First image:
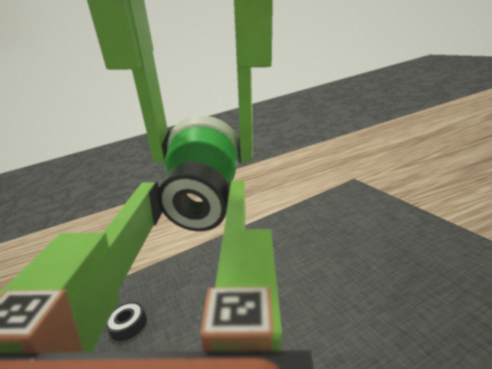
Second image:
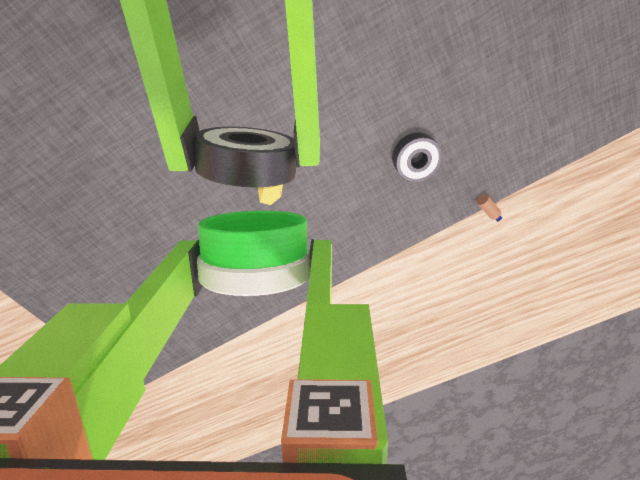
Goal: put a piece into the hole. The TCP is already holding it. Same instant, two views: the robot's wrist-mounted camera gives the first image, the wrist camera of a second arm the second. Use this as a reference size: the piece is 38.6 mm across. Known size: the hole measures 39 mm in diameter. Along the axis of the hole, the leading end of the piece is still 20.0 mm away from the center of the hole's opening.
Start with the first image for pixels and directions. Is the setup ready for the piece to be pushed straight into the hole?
No. Swing the piece's rear end 10° right and 9° away from the camera, pivoting on its leading end. Shift the piece 1.0 mm left and 1.9 mm away from the camera. Then slide it straight in.

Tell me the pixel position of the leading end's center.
(198,191)

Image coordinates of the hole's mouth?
(200,169)

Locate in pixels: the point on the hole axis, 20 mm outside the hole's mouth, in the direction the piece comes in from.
(195,193)

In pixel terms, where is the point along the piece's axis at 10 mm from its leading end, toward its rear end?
(192,201)

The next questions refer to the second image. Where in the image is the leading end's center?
(246,170)

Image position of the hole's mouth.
(253,220)

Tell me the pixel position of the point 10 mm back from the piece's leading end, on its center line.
(247,145)

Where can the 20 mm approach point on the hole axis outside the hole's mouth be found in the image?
(250,170)

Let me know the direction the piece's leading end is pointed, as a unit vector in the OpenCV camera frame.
[-0.11, 0.90, 0.43]

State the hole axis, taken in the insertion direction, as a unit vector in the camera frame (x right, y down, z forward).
[0.01, 0.97, 0.25]

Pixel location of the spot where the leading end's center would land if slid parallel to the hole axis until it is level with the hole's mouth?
(248,220)

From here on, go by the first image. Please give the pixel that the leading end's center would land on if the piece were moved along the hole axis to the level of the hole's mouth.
(202,167)
